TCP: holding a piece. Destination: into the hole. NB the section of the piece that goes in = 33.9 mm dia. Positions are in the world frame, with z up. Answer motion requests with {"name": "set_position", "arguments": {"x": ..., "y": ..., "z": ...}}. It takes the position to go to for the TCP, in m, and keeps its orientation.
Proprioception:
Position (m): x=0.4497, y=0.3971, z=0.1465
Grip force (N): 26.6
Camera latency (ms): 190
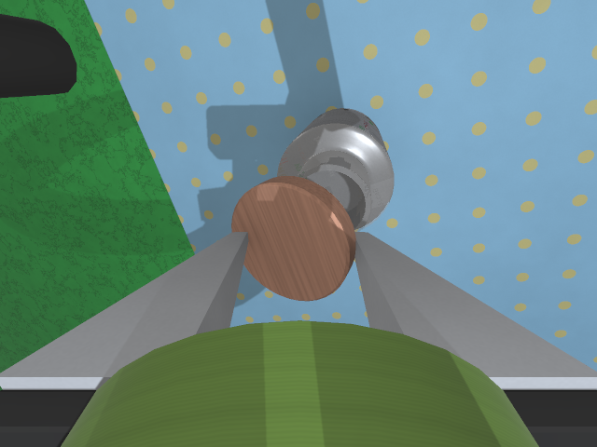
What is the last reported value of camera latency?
190 ms
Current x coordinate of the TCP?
0.4497 m
